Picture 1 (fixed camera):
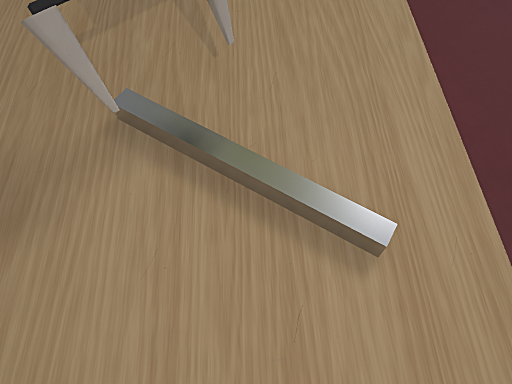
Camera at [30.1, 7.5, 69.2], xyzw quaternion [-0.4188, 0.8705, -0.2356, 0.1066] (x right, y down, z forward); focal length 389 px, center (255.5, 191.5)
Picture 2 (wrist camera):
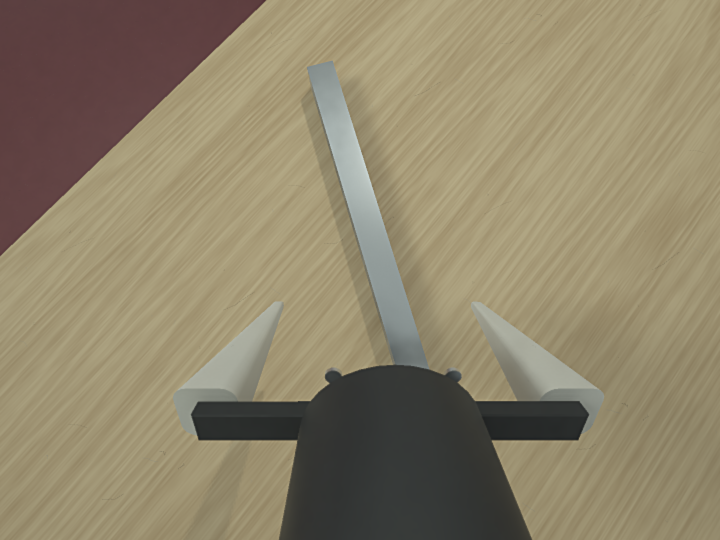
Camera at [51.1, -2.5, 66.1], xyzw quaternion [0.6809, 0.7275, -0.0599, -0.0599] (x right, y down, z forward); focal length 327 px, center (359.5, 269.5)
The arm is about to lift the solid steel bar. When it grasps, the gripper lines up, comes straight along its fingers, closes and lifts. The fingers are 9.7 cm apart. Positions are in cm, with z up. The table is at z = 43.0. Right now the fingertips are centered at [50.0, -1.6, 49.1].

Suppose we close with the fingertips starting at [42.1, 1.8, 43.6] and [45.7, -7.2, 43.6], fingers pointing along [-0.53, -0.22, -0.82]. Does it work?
Yes
